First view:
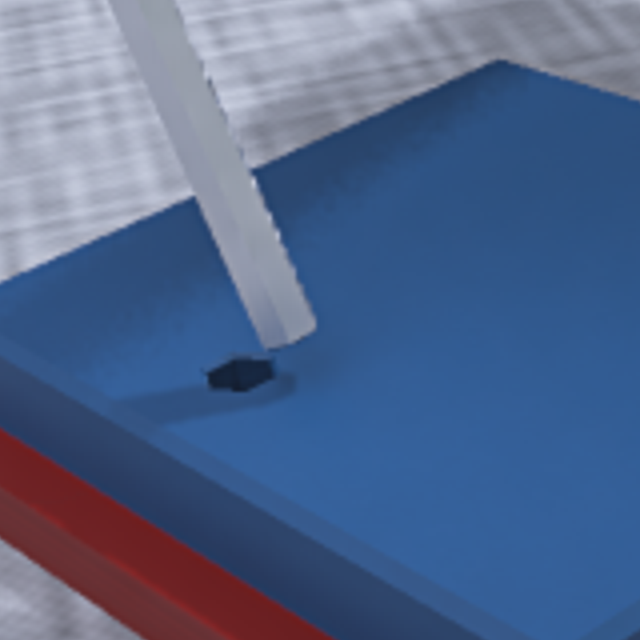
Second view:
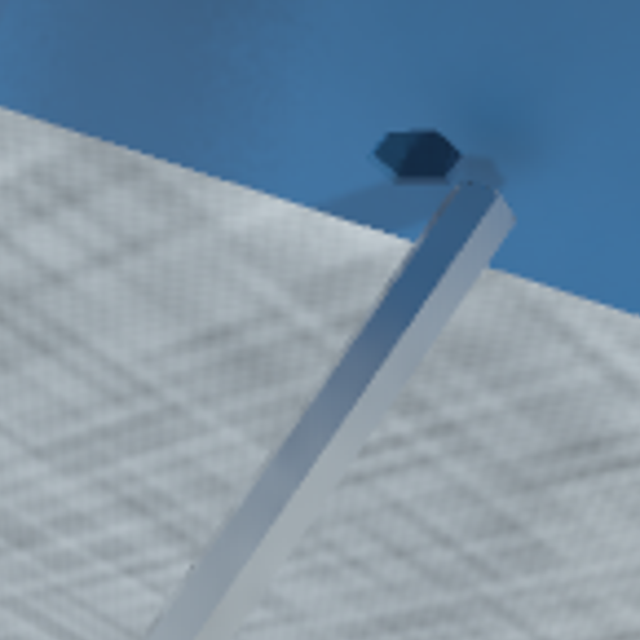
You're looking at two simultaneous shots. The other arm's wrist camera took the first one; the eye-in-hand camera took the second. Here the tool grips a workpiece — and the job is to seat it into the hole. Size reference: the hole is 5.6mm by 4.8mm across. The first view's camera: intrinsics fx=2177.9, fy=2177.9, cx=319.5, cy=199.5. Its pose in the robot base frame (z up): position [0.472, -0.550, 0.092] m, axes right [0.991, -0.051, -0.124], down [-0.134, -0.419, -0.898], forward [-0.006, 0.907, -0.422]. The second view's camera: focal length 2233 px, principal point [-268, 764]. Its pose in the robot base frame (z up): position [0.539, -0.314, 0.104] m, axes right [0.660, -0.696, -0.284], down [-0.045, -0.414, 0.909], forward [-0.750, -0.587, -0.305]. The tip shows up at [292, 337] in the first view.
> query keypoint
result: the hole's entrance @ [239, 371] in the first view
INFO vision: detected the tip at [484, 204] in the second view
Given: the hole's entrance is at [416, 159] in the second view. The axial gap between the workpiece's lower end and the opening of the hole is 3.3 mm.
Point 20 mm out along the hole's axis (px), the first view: [199, 120]
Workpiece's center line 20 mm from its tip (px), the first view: [179, 84]
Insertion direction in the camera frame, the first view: [0.12, 0.90, 0.42]
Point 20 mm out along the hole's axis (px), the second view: [353, 433]
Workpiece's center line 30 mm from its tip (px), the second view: [225, 581]
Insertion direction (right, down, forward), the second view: [0.28, -0.91, 0.30]
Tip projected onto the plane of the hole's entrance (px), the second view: [493, 160]
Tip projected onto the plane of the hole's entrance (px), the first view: [298, 377]
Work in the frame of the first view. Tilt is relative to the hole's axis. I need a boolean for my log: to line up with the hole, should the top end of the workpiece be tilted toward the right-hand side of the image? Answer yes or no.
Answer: yes
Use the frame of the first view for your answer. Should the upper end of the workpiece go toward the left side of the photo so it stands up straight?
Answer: No
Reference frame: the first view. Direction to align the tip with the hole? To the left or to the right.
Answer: Left
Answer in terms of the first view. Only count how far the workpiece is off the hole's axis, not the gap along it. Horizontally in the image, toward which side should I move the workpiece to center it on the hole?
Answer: The left.
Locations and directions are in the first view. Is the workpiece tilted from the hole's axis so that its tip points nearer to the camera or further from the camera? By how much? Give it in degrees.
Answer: Nearer, 12°
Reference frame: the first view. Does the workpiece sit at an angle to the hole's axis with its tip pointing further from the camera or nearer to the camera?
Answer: Nearer
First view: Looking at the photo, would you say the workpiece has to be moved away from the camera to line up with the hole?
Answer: Yes
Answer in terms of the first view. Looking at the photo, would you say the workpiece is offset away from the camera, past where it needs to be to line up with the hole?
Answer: No
